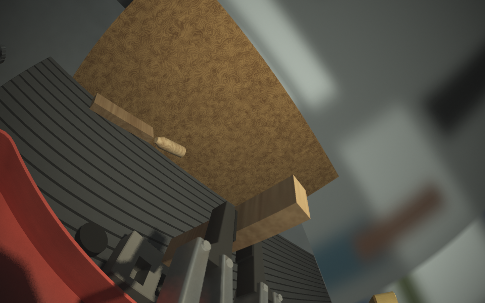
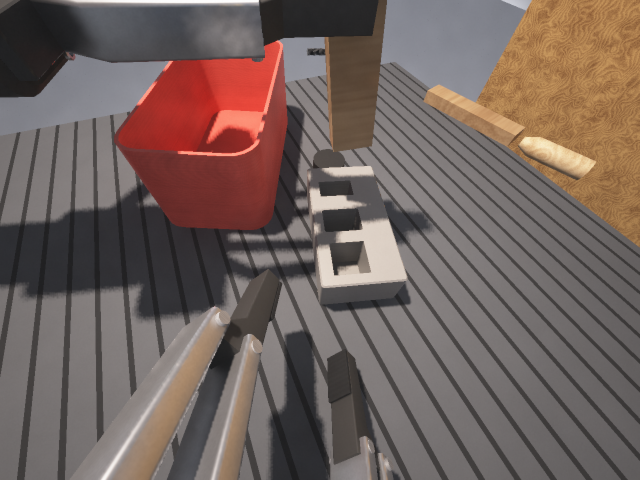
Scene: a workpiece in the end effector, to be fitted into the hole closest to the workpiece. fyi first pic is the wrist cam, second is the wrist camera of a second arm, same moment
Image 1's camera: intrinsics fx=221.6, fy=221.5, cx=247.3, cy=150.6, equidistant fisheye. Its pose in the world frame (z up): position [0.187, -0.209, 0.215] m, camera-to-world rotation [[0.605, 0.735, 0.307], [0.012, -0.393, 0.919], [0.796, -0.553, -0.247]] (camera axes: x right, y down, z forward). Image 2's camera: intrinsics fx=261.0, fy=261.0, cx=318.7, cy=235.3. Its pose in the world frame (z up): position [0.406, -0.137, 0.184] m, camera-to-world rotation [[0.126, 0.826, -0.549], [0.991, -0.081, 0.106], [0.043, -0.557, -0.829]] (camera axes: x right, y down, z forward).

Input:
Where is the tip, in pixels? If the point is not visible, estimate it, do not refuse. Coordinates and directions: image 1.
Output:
(172, 254)
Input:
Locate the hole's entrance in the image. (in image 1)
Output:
(140, 270)
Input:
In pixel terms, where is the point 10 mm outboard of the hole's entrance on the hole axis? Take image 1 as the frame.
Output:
(146, 268)
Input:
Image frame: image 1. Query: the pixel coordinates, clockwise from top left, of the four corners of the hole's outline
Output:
(139, 255), (151, 265), (142, 286), (129, 276)
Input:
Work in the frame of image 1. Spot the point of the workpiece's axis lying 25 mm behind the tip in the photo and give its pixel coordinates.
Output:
(191, 247)
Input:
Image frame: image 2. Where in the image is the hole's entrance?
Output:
(335, 188)
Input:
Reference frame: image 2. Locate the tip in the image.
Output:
(350, 142)
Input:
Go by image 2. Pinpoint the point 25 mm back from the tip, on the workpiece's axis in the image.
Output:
(351, 105)
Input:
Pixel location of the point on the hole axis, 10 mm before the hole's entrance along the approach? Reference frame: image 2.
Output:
(337, 179)
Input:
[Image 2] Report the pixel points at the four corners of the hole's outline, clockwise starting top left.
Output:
(318, 182), (350, 180), (353, 194), (320, 196)
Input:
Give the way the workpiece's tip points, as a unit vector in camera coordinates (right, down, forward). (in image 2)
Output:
[0.08, 0.56, 0.83]
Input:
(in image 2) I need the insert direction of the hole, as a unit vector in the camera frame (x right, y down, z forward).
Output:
[-0.04, 0.56, 0.83]
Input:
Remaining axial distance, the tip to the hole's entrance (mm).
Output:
45.0 mm
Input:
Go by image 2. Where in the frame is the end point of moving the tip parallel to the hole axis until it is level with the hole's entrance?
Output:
(342, 190)
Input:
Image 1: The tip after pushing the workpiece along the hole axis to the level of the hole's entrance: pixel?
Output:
(144, 268)
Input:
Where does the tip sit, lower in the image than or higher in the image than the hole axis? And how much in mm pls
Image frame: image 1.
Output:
0.7 mm higher
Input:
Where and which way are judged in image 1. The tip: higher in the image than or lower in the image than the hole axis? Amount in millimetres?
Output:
0.7 mm higher
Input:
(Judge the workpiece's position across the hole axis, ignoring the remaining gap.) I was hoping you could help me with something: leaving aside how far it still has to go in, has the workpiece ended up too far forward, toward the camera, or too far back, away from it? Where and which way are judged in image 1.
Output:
back
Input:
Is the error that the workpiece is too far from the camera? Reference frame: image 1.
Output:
Yes
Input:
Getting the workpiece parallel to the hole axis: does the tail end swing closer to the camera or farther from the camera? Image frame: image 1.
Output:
Farther
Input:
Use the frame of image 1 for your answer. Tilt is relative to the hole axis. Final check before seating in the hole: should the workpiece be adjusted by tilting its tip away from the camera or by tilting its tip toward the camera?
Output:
It should be adjusted by tilting its tip 6° toward the camera.
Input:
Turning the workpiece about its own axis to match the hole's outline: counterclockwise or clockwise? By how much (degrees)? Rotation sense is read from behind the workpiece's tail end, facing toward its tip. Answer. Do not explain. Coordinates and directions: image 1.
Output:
1° clockwise
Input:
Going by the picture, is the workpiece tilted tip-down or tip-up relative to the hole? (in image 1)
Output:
tip-up
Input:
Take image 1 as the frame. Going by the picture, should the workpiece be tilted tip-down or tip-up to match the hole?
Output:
tip-down
